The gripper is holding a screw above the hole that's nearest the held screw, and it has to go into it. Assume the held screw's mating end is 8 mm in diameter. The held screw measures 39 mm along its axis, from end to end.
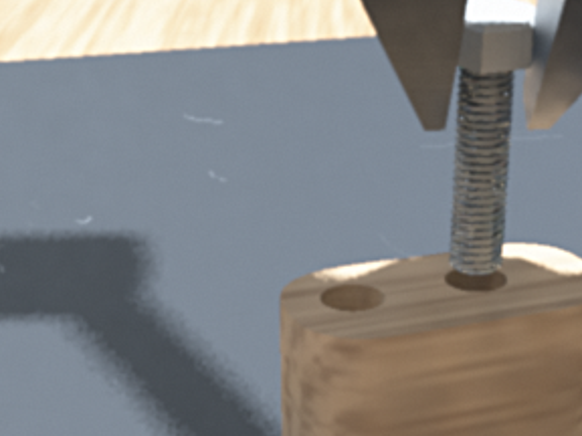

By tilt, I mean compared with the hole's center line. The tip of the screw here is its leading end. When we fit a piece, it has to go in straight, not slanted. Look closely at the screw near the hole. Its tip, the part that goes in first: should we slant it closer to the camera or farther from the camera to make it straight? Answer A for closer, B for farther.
A
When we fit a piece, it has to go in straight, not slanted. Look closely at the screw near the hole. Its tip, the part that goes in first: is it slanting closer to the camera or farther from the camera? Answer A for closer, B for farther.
B
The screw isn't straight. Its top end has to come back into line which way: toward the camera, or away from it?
away
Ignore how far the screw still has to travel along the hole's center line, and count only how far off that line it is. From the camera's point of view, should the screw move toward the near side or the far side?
Toward the near side.
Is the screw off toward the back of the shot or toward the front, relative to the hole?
Toward the back
